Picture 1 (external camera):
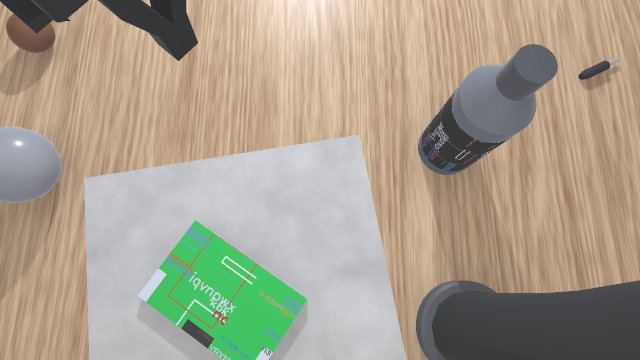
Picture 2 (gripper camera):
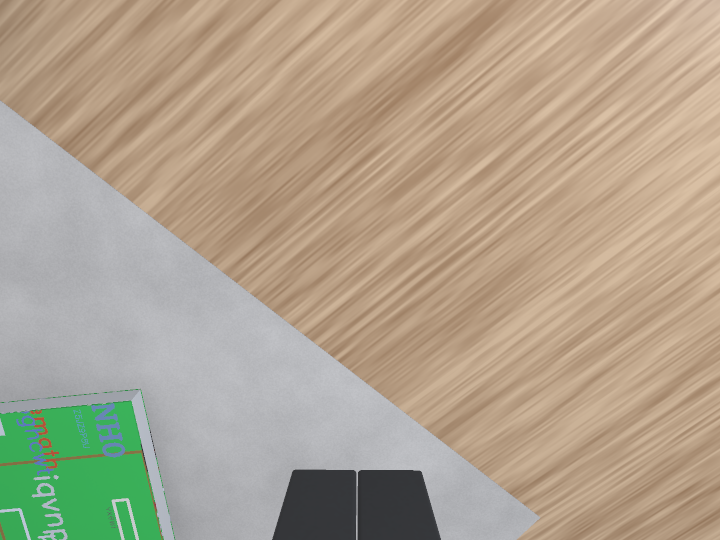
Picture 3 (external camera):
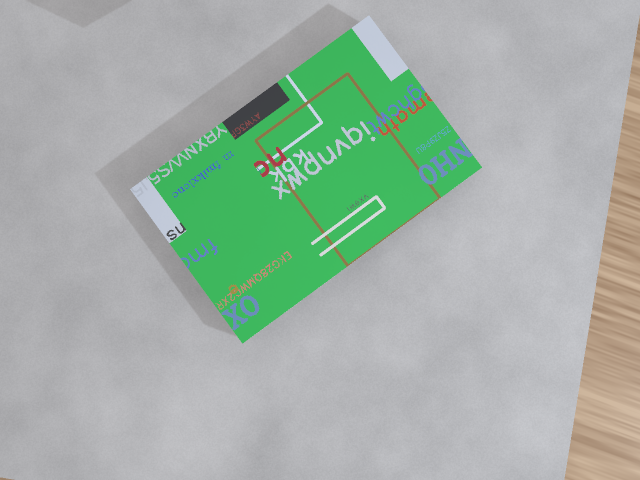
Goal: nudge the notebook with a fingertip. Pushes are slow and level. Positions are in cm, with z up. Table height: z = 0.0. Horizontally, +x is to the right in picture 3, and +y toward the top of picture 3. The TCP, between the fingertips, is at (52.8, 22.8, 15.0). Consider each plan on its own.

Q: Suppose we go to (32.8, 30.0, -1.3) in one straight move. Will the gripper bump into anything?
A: Yes

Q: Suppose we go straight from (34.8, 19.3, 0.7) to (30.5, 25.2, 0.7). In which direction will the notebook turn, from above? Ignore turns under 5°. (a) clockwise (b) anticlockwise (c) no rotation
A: a

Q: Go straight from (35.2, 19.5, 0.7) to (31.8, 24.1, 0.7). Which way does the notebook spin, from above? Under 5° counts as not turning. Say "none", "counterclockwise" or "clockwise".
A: clockwise
